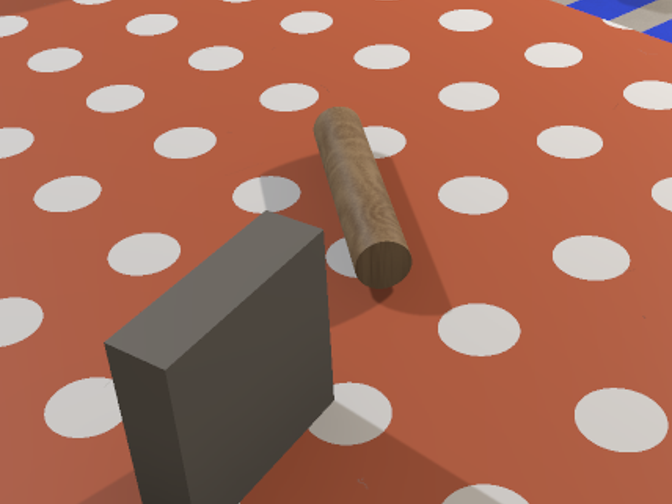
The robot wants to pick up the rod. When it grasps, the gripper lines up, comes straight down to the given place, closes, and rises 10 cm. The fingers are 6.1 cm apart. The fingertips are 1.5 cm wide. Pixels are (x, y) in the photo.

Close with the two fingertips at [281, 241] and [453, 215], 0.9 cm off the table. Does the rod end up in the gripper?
Yes
